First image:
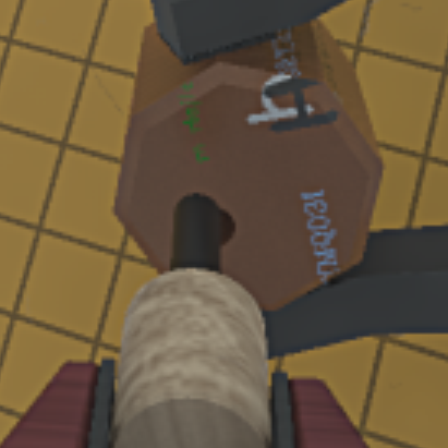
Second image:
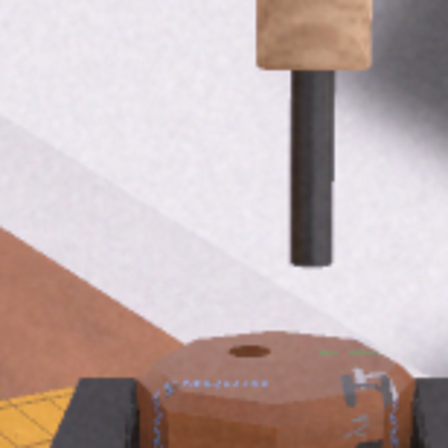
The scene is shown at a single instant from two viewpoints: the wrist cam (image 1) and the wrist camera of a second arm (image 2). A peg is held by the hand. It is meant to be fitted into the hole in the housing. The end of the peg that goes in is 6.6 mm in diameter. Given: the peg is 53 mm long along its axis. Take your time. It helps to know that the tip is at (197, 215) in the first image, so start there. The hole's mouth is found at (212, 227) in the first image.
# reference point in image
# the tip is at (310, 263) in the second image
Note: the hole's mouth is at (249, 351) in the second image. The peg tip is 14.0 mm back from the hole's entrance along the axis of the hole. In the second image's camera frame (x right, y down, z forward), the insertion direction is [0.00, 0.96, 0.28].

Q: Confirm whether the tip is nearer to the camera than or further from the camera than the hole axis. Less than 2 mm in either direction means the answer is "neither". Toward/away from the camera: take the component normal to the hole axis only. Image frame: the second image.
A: neither

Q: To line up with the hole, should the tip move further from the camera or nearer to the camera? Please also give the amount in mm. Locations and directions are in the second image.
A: 0.3 mm nearer

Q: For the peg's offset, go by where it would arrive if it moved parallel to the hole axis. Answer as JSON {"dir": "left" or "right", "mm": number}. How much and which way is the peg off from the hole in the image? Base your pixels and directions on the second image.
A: {"dir": "right", "mm": 9.5}
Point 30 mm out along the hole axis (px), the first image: (212, 339)
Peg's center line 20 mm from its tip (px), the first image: (195, 291)
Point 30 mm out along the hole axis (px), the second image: (248, 157)
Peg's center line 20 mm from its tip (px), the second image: (312, 129)
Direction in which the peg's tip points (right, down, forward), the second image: [0.00, 0.96, 0.28]
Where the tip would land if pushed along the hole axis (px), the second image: (309, 351)
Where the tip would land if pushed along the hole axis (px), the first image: (198, 171)
